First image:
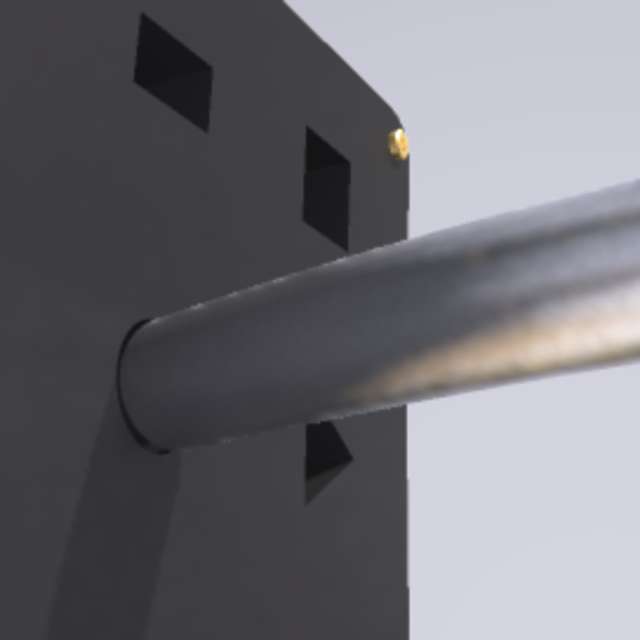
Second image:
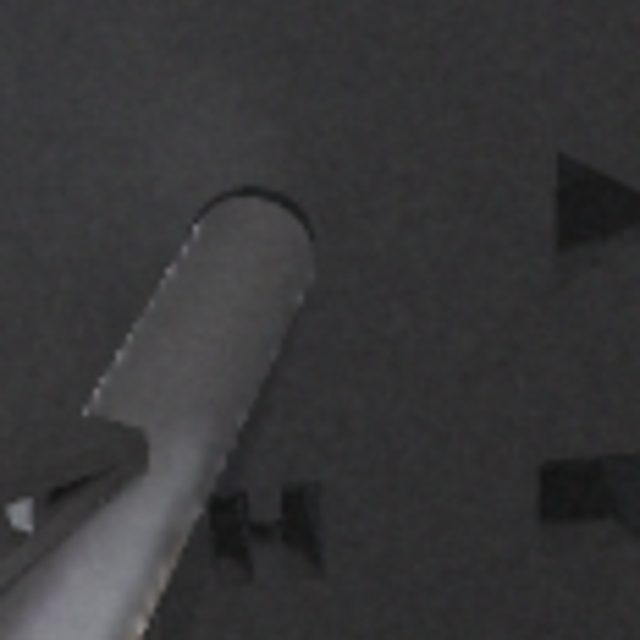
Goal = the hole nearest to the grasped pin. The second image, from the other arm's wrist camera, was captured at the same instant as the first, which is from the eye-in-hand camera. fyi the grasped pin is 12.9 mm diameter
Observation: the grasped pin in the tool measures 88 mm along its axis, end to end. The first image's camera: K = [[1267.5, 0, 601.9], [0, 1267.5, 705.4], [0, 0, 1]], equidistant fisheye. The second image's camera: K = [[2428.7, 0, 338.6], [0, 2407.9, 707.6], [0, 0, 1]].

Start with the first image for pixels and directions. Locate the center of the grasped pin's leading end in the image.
(174, 384)
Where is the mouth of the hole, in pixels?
(155, 386)
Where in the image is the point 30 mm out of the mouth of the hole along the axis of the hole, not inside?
(447, 346)
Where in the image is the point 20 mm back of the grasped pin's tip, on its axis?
(322, 343)
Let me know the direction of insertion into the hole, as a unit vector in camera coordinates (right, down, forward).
[-0.97, 0.02, 0.24]
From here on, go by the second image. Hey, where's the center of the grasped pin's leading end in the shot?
(252, 257)
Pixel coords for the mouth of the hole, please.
(250, 248)
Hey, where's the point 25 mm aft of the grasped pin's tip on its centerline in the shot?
(194, 364)
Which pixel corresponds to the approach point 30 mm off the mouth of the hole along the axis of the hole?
(284, 371)
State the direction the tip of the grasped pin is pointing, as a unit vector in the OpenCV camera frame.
[0.18, -0.55, 0.81]
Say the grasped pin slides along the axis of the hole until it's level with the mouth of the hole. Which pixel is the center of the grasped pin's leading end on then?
(249, 249)
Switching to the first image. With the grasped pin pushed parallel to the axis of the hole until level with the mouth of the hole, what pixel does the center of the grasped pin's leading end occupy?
(155, 387)
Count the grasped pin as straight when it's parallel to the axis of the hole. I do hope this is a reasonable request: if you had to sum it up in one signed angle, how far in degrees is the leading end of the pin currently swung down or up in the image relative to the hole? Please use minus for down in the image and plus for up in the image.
-4°
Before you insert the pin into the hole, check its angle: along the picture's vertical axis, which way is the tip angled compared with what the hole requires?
Down
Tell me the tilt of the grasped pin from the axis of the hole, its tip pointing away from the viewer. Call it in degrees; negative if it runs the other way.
18
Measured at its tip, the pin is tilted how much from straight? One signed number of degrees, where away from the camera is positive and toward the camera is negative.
+18°
